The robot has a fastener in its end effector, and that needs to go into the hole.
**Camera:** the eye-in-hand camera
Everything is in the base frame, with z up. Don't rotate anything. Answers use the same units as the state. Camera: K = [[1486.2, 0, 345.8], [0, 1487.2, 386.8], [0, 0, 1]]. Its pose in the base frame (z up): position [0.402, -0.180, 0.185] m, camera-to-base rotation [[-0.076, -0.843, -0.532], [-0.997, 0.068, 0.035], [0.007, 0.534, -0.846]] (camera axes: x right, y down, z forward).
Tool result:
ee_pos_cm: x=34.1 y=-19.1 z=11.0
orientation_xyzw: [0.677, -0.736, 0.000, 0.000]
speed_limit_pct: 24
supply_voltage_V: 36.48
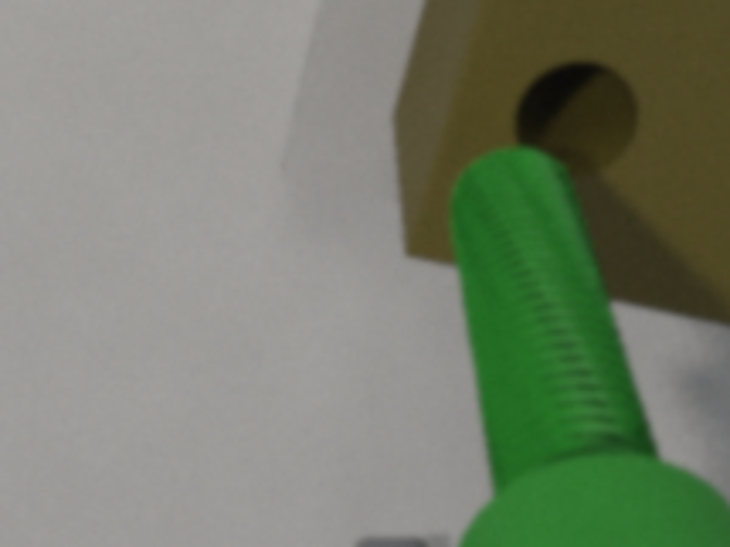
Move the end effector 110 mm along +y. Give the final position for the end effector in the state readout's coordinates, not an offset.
x=34.1 y=-8.1 z=11.0
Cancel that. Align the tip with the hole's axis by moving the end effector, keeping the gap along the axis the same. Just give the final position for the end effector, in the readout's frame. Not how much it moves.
x=34.4 y=-19.8 z=11.0
